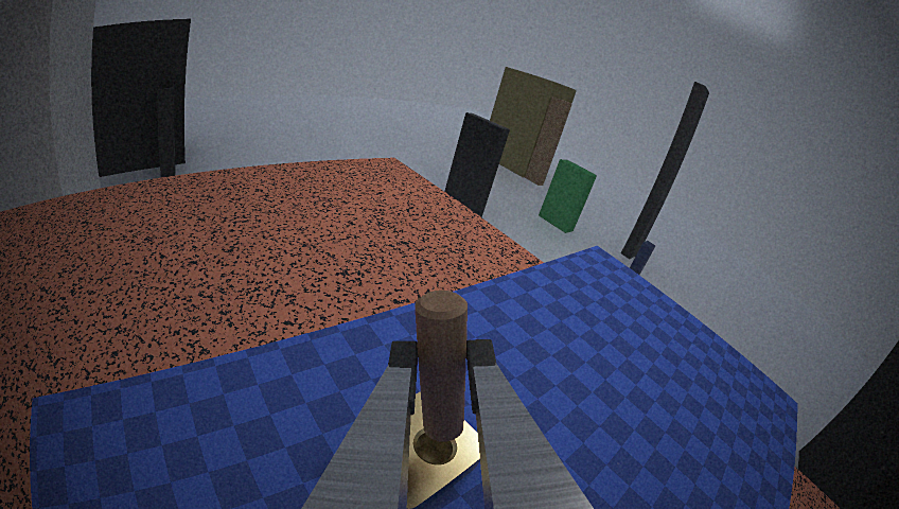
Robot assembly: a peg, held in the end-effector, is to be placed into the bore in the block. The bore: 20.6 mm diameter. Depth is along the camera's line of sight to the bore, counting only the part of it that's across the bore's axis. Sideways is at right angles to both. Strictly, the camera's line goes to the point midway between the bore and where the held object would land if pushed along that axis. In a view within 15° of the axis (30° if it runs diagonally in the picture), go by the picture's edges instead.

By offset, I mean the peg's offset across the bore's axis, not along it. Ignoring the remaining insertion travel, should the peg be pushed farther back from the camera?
Yes.
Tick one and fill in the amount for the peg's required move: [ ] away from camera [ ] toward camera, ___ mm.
Away from camera, 4.7 mm
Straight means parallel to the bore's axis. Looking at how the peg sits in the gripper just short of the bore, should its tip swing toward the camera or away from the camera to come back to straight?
Its tip should swing 2.6° away from the camera.
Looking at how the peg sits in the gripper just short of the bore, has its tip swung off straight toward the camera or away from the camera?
Its tip has swung 2.6° toward the camera.
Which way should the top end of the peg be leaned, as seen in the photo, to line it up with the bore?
Right
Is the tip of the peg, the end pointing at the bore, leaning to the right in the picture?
Yes
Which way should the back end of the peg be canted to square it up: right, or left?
It should be canted right.
